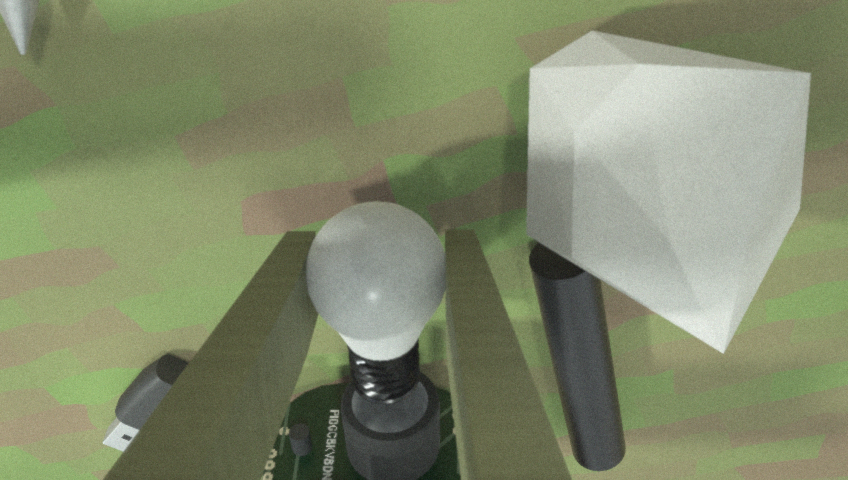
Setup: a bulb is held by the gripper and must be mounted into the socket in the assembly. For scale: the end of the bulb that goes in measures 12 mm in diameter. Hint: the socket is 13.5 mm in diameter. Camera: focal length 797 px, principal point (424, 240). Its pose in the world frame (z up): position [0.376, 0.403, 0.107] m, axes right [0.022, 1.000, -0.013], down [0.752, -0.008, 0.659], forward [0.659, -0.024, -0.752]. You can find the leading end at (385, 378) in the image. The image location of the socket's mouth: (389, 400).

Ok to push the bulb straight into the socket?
Yes. It's lined up and straight, so push it straight in.

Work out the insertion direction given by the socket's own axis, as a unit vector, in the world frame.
[1.00, 0.00, 0.00]

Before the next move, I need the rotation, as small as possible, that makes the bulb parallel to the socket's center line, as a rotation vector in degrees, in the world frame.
[0, 0, 0]

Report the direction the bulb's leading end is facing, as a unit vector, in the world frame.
[1.00, 0.00, 0.00]

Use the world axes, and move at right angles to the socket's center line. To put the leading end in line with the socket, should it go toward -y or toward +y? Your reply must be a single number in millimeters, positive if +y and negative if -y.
0

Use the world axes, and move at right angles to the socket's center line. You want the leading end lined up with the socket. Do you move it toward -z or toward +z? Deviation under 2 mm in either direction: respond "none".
none
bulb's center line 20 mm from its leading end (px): (379, 297)
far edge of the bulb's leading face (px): (383, 353)
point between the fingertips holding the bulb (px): (381, 268)
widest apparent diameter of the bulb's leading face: 67 px
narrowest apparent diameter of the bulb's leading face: 52 px
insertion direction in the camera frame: [0.02, 0.75, 0.66]
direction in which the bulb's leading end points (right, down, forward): [0.02, 0.75, 0.66]
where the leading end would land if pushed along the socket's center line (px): (387, 398)
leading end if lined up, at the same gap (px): (388, 380)
